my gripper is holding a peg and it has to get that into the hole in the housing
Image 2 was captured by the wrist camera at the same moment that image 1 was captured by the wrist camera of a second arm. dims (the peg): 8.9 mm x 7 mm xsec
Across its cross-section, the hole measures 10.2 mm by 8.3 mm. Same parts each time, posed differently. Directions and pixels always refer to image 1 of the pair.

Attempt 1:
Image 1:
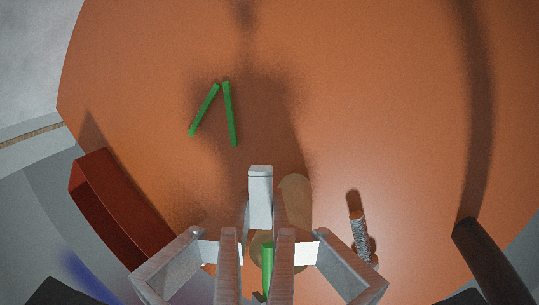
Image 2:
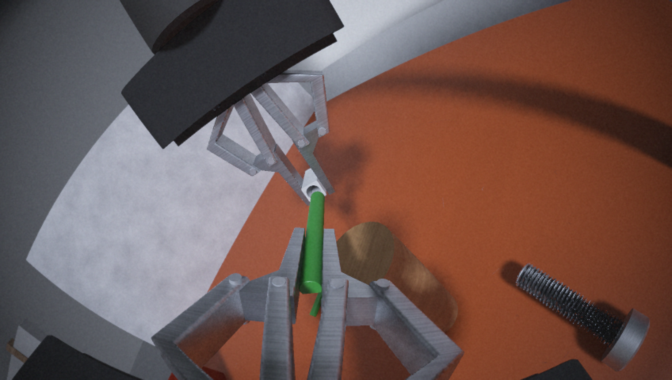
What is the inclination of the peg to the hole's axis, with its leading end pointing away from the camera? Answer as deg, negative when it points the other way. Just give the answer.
0

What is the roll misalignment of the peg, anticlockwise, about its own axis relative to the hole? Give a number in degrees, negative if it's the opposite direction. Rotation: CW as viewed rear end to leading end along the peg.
-21

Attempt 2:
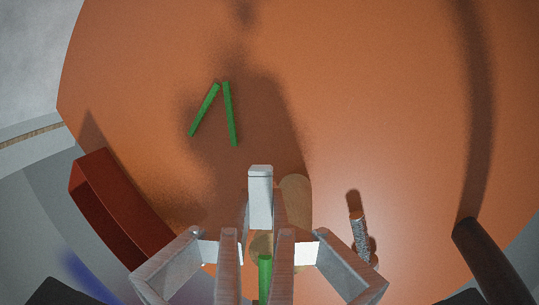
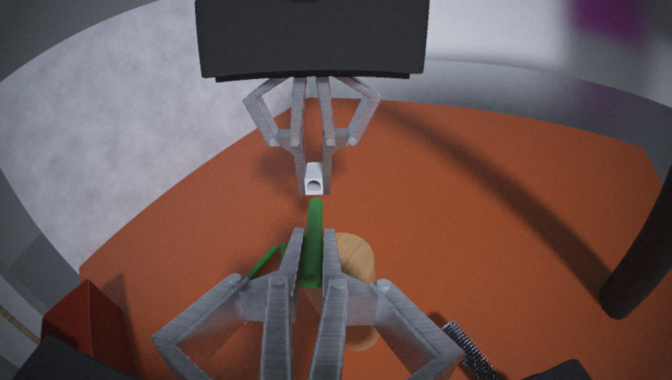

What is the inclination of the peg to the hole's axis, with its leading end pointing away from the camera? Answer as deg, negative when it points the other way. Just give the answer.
6

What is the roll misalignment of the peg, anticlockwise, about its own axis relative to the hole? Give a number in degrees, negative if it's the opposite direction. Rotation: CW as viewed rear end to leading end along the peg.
-1

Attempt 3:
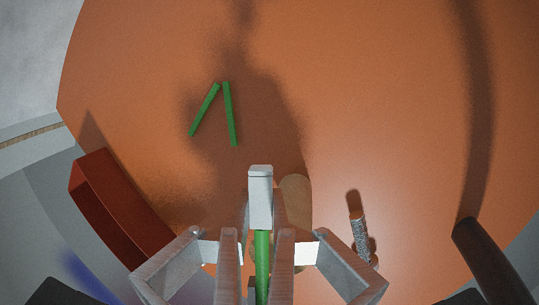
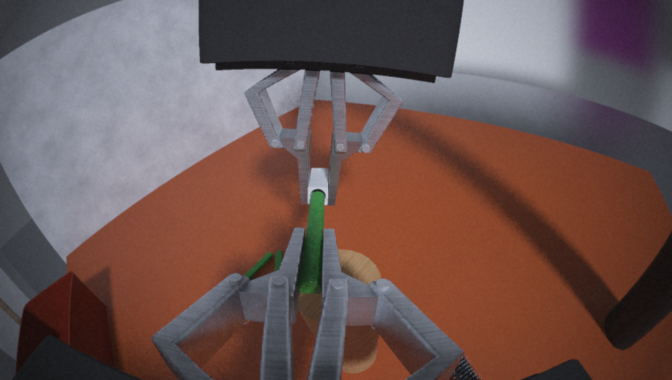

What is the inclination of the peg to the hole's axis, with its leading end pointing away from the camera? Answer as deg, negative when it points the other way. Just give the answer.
0

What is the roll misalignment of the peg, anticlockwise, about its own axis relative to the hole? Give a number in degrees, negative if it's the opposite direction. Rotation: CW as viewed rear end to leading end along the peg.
0

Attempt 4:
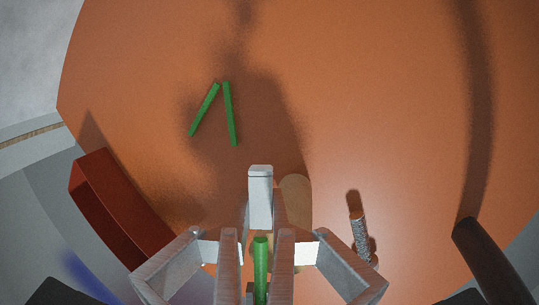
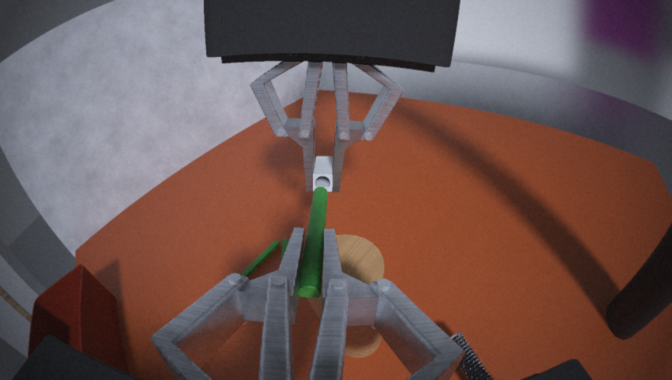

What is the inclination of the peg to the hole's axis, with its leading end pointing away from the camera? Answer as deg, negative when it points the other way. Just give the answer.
-2

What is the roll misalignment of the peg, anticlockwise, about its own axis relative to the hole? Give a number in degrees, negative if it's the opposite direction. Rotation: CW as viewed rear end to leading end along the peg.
-1
